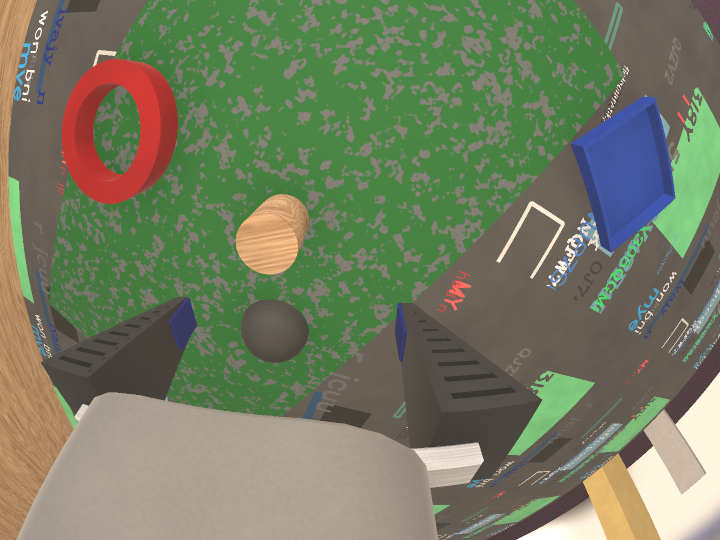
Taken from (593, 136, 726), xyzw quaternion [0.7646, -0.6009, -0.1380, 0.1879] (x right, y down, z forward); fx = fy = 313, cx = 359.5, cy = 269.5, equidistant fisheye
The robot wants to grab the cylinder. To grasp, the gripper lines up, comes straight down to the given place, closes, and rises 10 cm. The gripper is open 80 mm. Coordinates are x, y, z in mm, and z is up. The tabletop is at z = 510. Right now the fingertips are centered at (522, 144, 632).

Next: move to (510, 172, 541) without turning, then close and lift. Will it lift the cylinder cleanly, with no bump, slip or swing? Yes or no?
Yes
